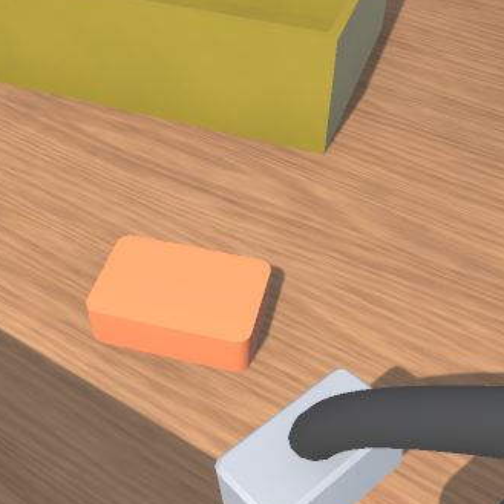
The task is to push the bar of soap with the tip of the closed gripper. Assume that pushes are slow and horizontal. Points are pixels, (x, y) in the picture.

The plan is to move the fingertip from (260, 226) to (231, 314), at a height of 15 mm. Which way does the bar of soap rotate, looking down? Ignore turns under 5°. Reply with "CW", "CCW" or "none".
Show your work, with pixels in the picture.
In the picture, it goes mostly down.
The center of mass is at (181, 300).
The push's line passes right of the center of mass.
Pushing down, right of the center of mass, turns it clockwise.
Answer: CW
